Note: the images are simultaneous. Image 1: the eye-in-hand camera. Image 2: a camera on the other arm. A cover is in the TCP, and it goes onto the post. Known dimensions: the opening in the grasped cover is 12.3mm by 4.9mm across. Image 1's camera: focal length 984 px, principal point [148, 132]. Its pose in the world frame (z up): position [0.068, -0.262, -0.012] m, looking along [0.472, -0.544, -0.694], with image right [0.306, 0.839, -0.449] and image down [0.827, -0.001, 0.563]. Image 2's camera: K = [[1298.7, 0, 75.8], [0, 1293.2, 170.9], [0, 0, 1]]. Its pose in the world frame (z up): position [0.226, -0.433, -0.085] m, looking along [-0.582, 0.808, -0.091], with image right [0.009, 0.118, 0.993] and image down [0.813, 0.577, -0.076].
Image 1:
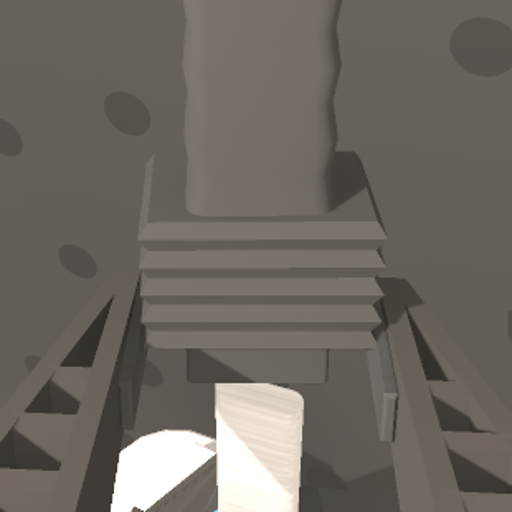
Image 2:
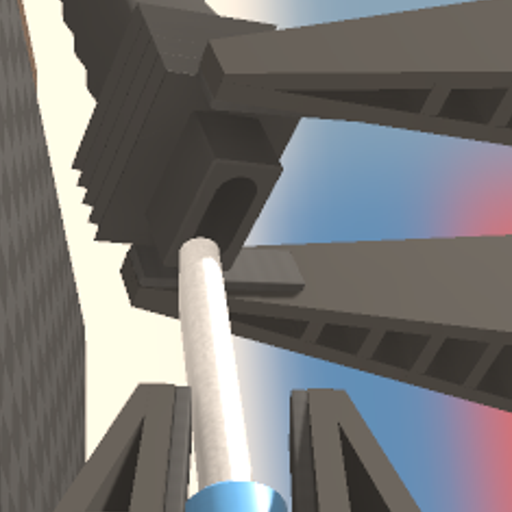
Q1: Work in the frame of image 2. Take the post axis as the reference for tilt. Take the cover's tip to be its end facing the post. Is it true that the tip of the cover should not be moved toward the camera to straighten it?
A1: No

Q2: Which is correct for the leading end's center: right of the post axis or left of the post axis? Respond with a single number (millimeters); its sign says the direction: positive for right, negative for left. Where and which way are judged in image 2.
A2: 3

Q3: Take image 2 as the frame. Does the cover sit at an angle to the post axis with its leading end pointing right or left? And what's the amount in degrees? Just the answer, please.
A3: right, 10.3 degrees

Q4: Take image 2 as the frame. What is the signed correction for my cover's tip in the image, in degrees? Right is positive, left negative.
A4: -10.3°

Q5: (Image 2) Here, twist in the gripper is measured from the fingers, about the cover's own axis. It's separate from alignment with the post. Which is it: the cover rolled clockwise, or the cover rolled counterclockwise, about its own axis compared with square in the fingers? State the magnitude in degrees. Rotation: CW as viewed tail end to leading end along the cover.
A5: counterclockwise, 3.2 degrees

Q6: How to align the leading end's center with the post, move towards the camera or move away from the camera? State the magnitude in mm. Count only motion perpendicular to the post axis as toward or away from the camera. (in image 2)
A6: towards, 1 mm

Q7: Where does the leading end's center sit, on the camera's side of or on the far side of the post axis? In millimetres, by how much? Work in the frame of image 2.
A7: far side, 1 mm

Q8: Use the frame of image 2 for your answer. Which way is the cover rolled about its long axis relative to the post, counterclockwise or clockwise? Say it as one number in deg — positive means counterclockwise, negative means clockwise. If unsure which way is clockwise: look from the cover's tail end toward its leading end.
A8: 19.9

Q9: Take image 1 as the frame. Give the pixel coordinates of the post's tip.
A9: [259, 393]

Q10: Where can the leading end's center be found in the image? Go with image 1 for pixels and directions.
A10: [255, 361]

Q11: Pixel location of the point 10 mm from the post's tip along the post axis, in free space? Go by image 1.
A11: [259, 338]

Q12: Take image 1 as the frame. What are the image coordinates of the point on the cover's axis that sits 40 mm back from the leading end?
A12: [259, 35]

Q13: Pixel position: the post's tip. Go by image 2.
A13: [198, 279]

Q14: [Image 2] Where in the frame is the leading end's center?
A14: [222, 219]

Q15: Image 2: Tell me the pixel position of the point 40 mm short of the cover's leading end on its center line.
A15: [135, 13]

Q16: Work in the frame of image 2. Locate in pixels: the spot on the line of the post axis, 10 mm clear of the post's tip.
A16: [190, 215]

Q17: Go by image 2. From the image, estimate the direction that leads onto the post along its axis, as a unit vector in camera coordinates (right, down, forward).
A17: [0.02, 0.63, -0.78]

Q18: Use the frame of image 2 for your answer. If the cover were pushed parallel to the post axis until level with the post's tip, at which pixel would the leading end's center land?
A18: [232, 281]

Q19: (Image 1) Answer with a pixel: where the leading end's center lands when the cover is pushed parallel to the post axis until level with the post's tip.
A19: [254, 416]
